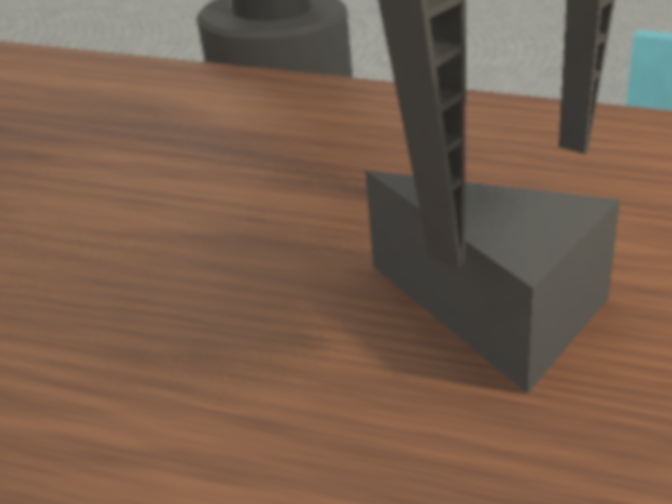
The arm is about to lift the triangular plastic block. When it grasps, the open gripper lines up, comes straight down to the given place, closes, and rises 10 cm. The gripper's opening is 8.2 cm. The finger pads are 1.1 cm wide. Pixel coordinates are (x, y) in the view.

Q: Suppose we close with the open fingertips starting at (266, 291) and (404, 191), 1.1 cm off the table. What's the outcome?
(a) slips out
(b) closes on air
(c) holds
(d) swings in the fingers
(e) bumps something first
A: b
